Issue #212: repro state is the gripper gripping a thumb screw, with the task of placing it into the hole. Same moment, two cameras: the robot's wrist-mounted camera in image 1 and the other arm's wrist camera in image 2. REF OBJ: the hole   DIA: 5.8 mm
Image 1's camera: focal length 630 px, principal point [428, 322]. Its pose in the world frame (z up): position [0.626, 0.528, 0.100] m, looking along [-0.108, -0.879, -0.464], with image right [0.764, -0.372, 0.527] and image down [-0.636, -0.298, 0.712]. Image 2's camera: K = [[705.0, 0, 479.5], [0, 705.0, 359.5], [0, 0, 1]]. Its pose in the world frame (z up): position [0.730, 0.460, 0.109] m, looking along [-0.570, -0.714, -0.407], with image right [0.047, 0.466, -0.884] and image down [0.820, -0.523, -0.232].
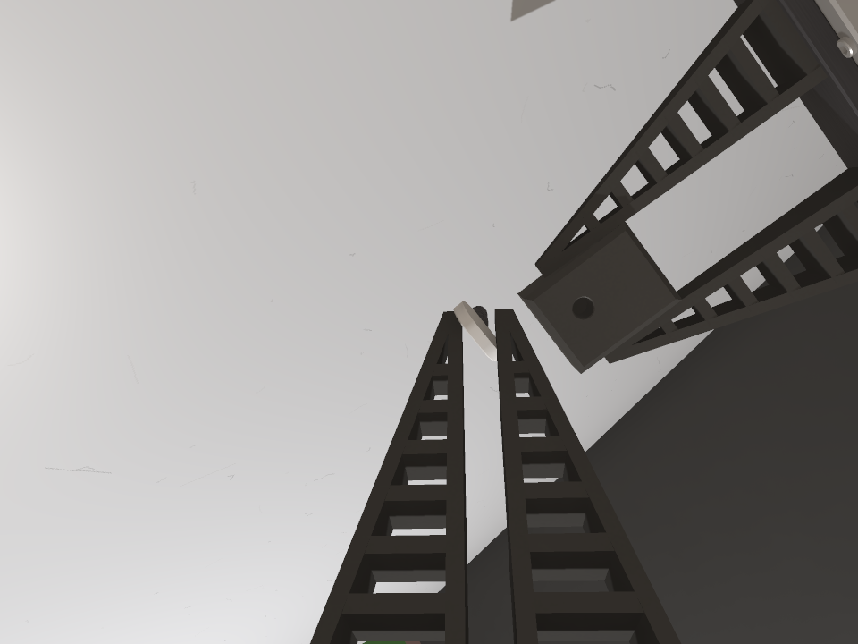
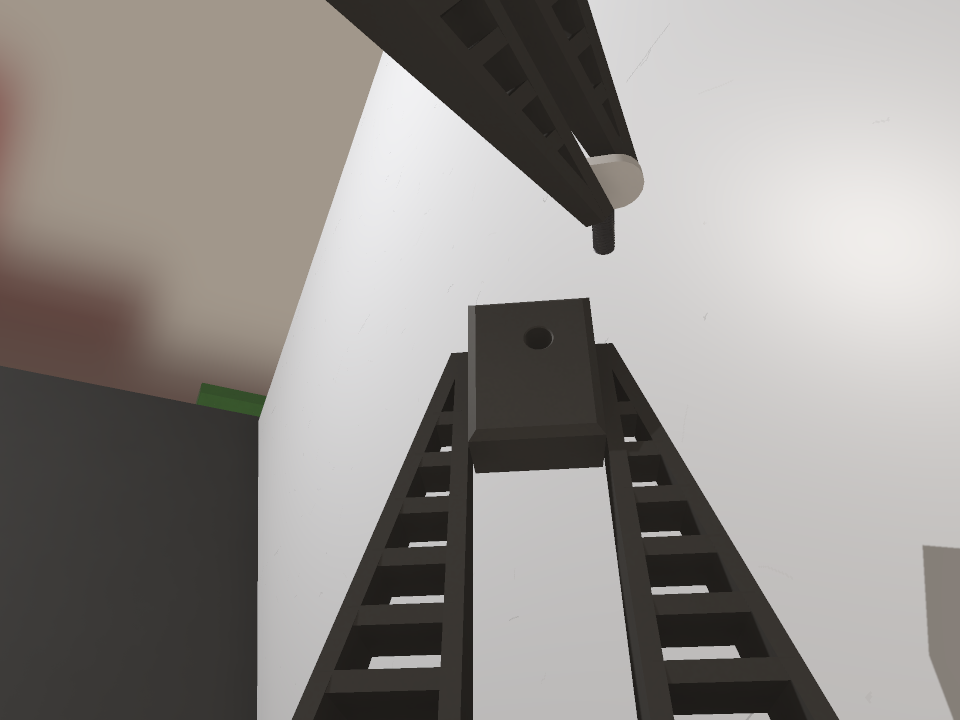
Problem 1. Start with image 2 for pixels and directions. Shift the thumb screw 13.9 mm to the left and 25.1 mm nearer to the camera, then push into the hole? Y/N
No. Tilt the thumb screw's rear end 3.9 degrees to the right and 5.5 degrees nearer to the camera, pivoting on its tip. Then make that move, and slide it straight in.
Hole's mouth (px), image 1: [583, 308]
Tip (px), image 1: [478, 314]
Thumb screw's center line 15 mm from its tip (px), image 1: [479, 328]
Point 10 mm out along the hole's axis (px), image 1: [592, 312]
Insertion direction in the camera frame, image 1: [0.02, -0.14, 0.99]
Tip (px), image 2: [603, 248]
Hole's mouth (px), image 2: [538, 337]
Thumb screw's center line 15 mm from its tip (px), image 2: [602, 194]
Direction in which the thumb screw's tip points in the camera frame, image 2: [0.15, 0.64, 0.75]
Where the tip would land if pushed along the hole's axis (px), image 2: [603, 249]
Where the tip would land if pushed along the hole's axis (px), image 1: [478, 314]
